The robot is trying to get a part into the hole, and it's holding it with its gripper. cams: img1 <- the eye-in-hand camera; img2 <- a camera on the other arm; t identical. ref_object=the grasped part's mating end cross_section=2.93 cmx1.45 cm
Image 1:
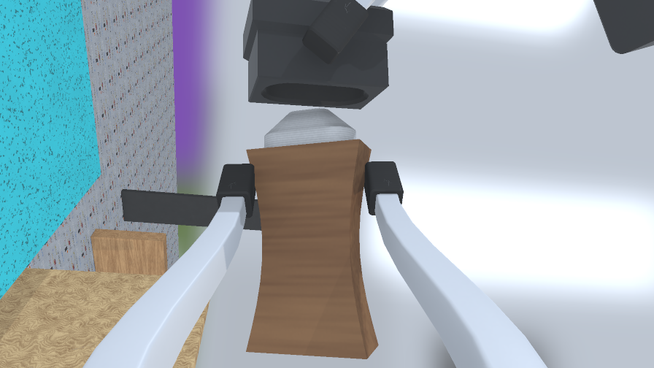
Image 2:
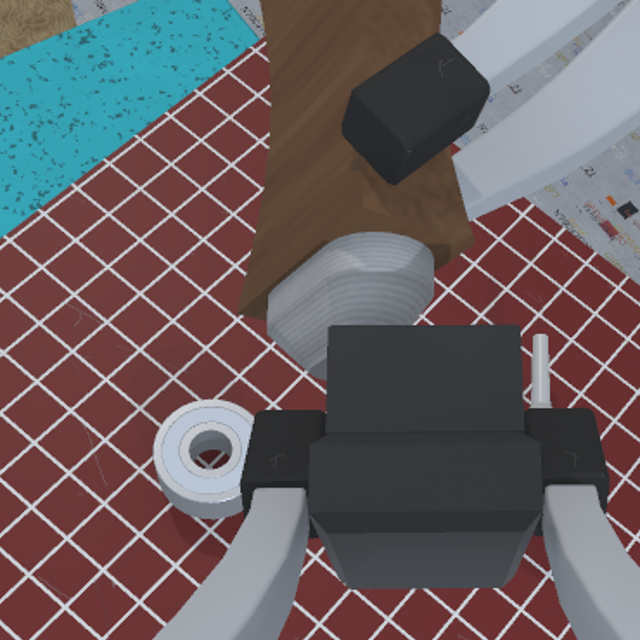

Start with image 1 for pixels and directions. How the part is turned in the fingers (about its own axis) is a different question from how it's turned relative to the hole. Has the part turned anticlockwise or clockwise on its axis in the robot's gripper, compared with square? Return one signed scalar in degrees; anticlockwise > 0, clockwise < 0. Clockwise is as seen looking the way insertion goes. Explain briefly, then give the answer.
Across its tip, its midline runs from (289, 114) to (329, 110)
Square in the fingers, that would run from (288, 112) to (330, 112)
So it's rolled about 19° anticlockwise
Answer: 19
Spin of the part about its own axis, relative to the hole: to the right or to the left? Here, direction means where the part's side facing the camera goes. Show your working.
Across its tip, its midline runs from (289, 114) to (329, 110)
Matched to the hole, that would run from (288, 111) to (329, 113)
So it's rolled about 34° to the left
Answer: left
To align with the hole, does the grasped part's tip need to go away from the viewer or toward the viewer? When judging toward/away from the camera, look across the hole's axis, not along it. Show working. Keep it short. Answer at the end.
Image 1: tip at (309, 112), hole at (315, 95)
Image 2: tip at (346, 364), hole at (424, 380)
Let g be the gap along the axis, d the offset away from image 1's camera, and s the offset to the right in image 1
s ≈ -2.1 mm
In image 1 it looks 5.2 mm out along the axis: 0.95 g + 0.32 d = 5.2
In image 2 it looks -10.1 mm across the axis (right is positive): -0.97 d + 0.25 s = -10.1
Solving: g = 2.1 mm, d = 9.9 mm
Answer: toward
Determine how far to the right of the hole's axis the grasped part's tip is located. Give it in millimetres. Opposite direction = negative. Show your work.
Tip at (309, 112), hole at (315, 95)
Gap along the axis ≈ 2.2 mm
Pushed straight in, it lands at (308, 105)
Its miss has a component of 6.9 px to the left
Scale that way ≈ 3.3 px/mm
Offset = 6.9 / 3.3 = 2.1 mm
Answer: -2.1
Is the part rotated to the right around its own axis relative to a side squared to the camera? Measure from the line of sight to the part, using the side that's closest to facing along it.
no
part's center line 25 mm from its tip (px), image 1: (310, 191)
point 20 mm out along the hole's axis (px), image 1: (317, 162)
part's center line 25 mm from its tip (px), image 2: (349, 194)
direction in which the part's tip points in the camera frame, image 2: [0.02, 0.95, -0.31]
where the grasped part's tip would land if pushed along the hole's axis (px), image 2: (346, 380)
